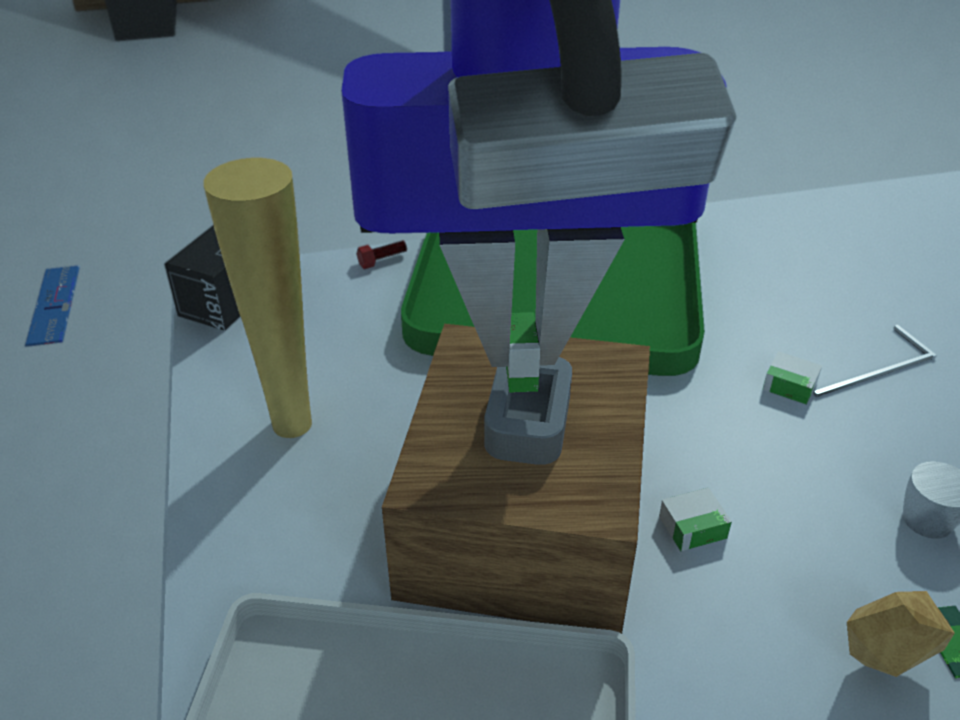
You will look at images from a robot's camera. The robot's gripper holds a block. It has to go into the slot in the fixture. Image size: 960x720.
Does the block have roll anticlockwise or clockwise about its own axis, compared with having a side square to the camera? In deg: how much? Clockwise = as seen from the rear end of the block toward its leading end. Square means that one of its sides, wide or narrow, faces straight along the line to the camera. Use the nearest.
Anticlockwise, 6°

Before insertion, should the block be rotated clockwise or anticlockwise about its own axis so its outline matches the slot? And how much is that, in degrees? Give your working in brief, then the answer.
Across its leading end, its midline runs from (506, 373) to (535, 372)
Matched to the slot, that would run from (506, 371) to (534, 374)
So it's rolled about 13° anticlockwise
Final answer: Clockwise, 13°

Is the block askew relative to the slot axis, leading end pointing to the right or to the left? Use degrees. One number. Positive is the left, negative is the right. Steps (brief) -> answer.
Leading end at (520, 373)
20 mm back along its center line: (522, 333)
If it were straight, that would be at (522, 333)
The difference has a component of 0.0 px to the left
At about 2.6 px/mm, that's 0.0 / 2.6 = 0.0 mm
Its rear end leans asin(0.0 / 20) = 0° that way
Final answer: 0
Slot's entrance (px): (528, 392)
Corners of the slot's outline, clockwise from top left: (513, 367), (554, 371), (545, 419), (502, 414)
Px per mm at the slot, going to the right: 2.5
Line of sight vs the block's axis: 49°
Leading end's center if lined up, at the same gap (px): (529, 374)
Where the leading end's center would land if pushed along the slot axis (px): (520, 391)
